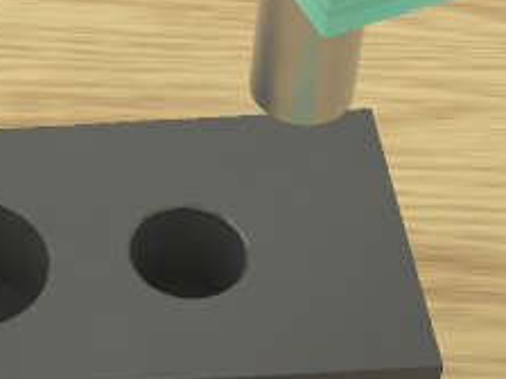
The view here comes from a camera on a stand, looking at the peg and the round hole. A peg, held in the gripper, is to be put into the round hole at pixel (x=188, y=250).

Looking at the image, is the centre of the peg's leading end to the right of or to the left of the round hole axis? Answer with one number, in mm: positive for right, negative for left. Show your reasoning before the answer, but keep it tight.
Leading end at [300, 95], round hole at [188, 250]
Gap along the axis ≈ 41.2 mm
Pushed straight in, it lands at [277, 272]
Its miss has a component of 90.8 px right
Scale that way ≈ 6.37 px/mm
Offset = 90.8 / 6.37 = 14.3 mm
Answer: +14.3
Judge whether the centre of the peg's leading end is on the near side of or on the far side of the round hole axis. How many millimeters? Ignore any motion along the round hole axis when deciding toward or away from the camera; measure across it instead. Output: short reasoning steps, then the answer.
Leading end at [300, 95], round hole at [188, 250]
Gap along the axis ≈ 41.2 mm
Pushed straight in, it lands at [277, 272]
Its miss has a component of 9.4 px to the near side
Scale that way ≈ 4.91 px/mm
Offset = 9.4 / 4.91 = 1.9 mm
Answer: 1.9 mm to the near side
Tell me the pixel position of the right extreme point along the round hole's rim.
[246, 258]
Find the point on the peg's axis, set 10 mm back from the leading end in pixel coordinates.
[306, 48]
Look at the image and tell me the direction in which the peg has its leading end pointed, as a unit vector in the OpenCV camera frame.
[0.05, 0.75, 0.67]
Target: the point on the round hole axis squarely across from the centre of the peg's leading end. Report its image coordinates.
[203, 74]
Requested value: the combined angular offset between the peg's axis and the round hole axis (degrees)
0
